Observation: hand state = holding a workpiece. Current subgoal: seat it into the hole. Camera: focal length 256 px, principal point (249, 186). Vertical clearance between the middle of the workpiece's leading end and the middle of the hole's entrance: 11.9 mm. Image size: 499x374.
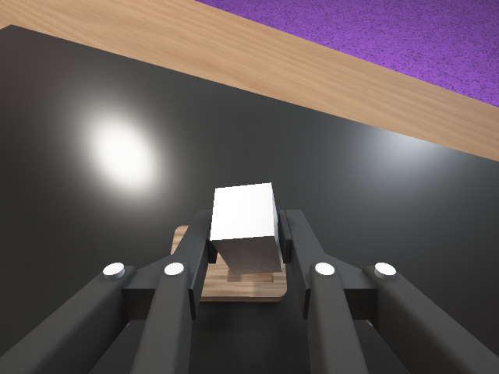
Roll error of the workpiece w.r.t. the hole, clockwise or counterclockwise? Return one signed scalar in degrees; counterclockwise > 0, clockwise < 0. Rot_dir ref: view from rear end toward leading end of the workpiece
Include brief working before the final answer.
Across its leading end, its midline runs from (234, 251) to (280, 248)
Matched to the hole, that would run from (234, 251) to (280, 248)
So it's rolled about 0°
Answer: 0

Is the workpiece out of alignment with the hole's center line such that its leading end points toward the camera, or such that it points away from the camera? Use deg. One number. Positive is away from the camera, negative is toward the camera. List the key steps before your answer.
If it were straight, the workpiece would be seen about 21° from end-on
It's seen about 24° from end-on
Its rear end leans 24 - 21 = 3° away from the camera, so its leading end points toward the camera
Answer: -3

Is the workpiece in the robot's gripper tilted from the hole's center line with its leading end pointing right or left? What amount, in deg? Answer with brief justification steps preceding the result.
Leading end at (257, 250)
30 mm back along its center line: (244, 214)
If it were straight, that would be at (259, 217)
The difference has a component of 15.9 px left
At about 2.98 px/mm, that's 15.9 / 2.98 = 5.3 mm
Its rear end leans asin(5.3 / 30) = 10° that way, so its leading end points right
Answer: Right, 10 degrees
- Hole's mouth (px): (250, 259)
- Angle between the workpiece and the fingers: 60 degrees
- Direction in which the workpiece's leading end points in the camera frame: [0.18, 0.59, 0.79]
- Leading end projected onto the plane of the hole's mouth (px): (256, 259)
